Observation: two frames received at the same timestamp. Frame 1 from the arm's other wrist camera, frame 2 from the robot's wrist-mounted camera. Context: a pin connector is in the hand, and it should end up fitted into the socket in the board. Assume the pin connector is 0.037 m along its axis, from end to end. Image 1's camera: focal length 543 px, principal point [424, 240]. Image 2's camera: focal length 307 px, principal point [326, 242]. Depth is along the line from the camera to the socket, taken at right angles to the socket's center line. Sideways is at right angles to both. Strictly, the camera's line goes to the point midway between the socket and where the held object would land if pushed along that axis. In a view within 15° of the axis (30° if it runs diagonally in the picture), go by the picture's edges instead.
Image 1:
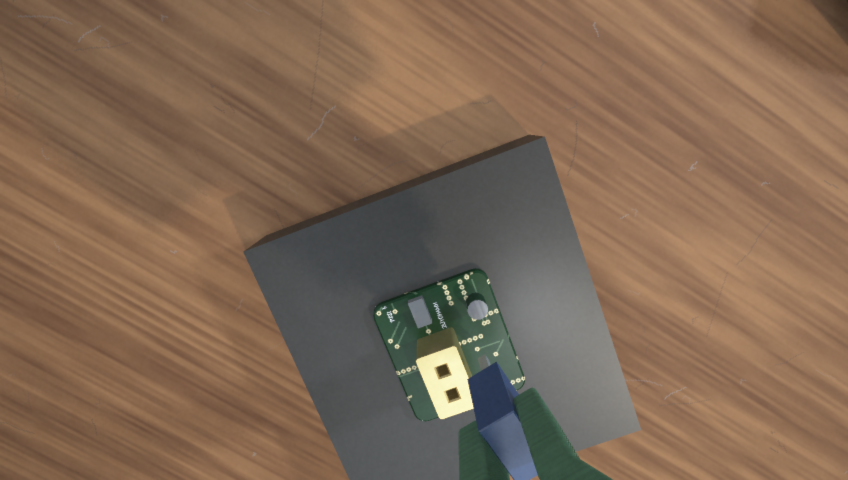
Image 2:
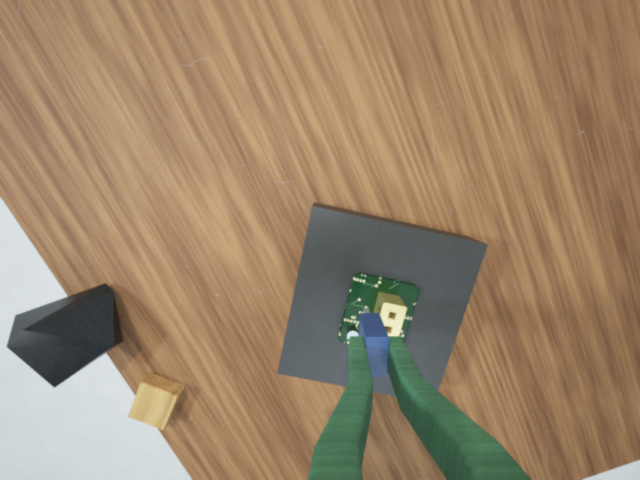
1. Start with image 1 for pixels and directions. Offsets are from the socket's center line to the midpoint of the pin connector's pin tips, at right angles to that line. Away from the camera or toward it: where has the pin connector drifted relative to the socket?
Toward it
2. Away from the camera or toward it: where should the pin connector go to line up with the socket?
Away from it
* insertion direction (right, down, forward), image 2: [0.00, -0.21, 0.98]
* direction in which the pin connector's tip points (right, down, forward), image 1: [-0.03, -0.24, 0.97]
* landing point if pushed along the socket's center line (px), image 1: [490, 369]
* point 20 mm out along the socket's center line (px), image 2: [399, 343]
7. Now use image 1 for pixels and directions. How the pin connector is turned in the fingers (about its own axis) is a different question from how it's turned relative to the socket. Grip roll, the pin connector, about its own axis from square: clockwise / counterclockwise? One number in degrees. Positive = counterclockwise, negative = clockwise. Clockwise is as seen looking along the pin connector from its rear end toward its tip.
0
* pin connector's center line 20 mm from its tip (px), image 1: [502, 407]
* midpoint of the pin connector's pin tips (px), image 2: [365, 317]
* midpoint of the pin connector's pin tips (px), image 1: [490, 369]
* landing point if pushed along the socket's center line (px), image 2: [365, 317]
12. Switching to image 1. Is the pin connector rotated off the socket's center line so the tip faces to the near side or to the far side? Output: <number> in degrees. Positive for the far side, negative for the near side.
-2
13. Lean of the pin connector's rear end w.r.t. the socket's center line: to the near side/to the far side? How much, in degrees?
far side, 2°
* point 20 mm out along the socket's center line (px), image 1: [451, 420]
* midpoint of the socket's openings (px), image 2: [390, 322]
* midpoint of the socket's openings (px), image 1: [447, 383]
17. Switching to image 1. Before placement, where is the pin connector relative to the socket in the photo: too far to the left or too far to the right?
It's too far to the right.
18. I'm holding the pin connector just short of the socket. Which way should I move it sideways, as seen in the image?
Left.
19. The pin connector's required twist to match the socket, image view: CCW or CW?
CW
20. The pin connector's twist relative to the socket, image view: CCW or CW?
CCW
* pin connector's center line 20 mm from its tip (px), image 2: [370, 336]
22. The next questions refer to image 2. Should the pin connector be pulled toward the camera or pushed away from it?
pushed
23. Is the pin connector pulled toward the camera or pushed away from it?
pulled
